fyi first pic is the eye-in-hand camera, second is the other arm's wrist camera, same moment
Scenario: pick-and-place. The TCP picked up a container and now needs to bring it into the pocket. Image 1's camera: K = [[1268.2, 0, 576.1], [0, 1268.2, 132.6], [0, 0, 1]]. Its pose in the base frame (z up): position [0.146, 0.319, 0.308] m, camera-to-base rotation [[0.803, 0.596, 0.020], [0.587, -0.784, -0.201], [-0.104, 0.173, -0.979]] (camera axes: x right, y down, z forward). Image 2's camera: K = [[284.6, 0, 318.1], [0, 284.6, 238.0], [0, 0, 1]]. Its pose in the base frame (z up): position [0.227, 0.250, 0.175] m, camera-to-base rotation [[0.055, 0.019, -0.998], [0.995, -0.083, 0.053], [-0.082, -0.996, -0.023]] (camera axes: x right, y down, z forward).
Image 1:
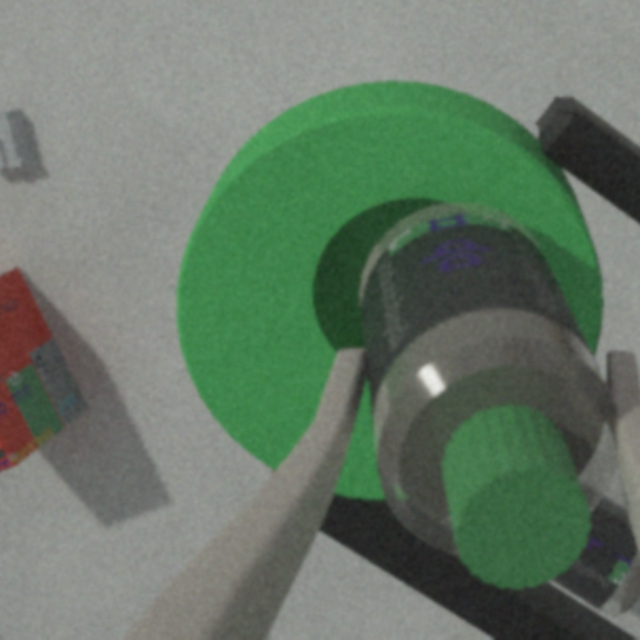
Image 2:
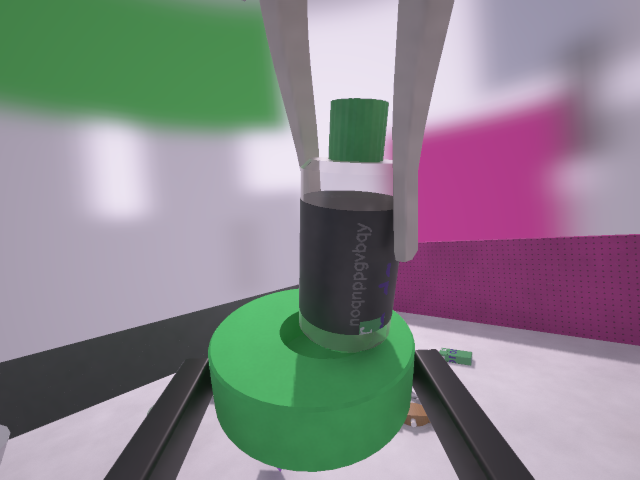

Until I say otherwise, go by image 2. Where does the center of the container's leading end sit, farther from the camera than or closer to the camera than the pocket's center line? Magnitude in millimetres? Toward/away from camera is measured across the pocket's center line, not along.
2.7 mm closer
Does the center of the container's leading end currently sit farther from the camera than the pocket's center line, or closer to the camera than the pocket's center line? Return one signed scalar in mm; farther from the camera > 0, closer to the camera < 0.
-2.7
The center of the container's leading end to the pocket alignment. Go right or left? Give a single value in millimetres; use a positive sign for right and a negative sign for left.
-4.9
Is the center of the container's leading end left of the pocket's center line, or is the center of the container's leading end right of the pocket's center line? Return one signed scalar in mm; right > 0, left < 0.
4.9
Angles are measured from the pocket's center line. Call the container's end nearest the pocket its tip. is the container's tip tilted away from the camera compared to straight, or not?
yes
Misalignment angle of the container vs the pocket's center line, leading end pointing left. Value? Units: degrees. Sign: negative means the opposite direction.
3
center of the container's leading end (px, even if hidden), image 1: (454, 286)
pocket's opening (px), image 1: (414, 293)
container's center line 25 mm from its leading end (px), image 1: (478, 370)
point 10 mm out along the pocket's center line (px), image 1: (414, 323)
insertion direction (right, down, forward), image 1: [-0.12, -0.27, 0.96]
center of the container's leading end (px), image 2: (343, 326)
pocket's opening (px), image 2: (326, 328)
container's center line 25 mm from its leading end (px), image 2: (349, 242)
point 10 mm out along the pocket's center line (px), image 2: (325, 297)
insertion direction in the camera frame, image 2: [0.02, 0.97, 0.26]
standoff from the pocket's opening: 2.4 mm
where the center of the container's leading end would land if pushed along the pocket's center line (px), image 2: (343, 333)
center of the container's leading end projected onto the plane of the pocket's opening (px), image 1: (454, 279)
